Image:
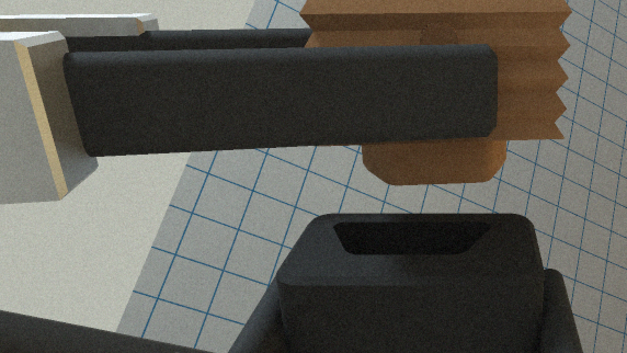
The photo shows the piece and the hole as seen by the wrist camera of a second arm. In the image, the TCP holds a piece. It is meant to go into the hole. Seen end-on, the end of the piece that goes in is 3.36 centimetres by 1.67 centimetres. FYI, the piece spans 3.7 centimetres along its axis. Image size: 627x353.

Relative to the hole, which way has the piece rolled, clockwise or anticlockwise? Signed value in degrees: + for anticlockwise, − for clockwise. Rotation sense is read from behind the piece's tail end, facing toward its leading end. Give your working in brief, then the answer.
Across its leading end, its midline runs from (367, 176) to (505, 171)
Matched to the hole, that would run from (368, 174) to (506, 173)
So it's rolled about 7° anticlockwise
So: 7

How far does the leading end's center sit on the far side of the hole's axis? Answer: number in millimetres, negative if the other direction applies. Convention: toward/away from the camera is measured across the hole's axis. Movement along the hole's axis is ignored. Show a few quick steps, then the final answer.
Leading end at (437, 174), hole at (409, 237)
Gap along the axis ≈ 11.0 mm
Pushed straight in, it lands at (438, 219)
Its miss has a component of 16.5 px further from the camera
Scale that way ≈ 1.63 px/mm
Offset = 16.5 / 1.63 = 10.1 mm
So: 10.1

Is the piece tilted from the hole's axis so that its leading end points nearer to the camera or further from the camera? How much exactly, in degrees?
1° nearer
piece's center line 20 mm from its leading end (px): (434, 82)
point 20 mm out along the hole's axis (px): (405, 146)
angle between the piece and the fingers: 90°
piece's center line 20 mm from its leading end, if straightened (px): (434, 82)
